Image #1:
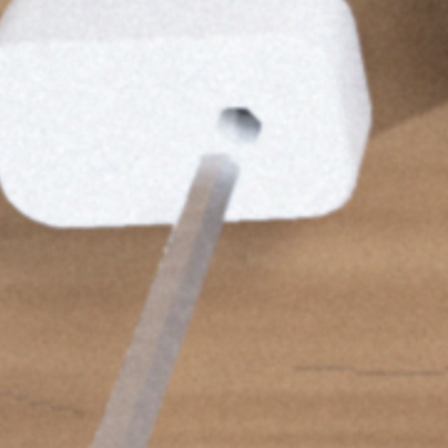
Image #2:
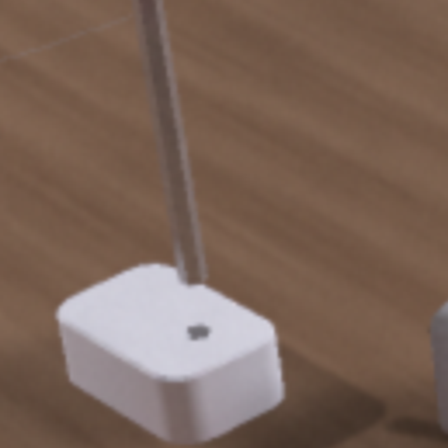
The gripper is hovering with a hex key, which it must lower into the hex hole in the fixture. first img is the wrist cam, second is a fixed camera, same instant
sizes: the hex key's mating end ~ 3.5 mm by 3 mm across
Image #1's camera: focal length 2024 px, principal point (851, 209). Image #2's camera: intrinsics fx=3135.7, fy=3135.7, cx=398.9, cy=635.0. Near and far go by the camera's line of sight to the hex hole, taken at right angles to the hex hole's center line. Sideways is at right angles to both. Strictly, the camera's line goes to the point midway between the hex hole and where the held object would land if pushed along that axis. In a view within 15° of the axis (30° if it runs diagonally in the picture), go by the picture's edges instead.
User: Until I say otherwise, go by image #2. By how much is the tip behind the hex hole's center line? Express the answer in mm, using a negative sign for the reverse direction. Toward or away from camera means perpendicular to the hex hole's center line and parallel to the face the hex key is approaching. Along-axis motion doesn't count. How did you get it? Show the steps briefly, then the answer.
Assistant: Image #2: tip at (193, 280), hex hole at (196, 332)
Image #1: tip at (219, 167), hex hole at (239, 125)
Let g be the gap along the axis, d the offset away from image #2's camera, and s the offset to the right in image #2
s ≈ 0.7 mm
In image #2 it looks 6.1 mm out along the axis: 0.87 g + 0.49 d = 6.1
In image #1 it looks -0.3 mm across the axis (right is positive): -1.0 d + 0.08 s = -0.3
Solving: g = 6.8 mm, d = 0.4 mm
Answer: 0.4
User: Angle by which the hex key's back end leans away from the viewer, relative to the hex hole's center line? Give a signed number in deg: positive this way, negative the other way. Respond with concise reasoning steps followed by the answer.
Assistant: If it were straight, the hex key would be seen about 61° from end-on
It's seen about 61° from end-on
Its back end leans 61 - 61 = 0°
Answer: 0
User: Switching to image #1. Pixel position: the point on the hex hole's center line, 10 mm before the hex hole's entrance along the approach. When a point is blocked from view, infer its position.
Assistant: (212, 201)
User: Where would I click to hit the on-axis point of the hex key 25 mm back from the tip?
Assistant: (139, 389)
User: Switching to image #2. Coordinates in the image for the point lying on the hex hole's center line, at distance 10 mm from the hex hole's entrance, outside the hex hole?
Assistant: (184, 259)
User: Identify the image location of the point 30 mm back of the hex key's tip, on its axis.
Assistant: (155, 50)
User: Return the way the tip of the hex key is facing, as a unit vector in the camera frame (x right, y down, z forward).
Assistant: [0.11, 0.81, 0.58]
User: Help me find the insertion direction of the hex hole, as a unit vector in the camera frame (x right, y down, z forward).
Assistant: [0.11, 0.81, 0.58]
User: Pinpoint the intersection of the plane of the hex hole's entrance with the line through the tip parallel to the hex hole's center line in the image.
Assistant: (201, 330)
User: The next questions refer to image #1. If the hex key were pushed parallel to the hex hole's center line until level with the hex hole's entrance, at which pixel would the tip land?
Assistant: (237, 117)
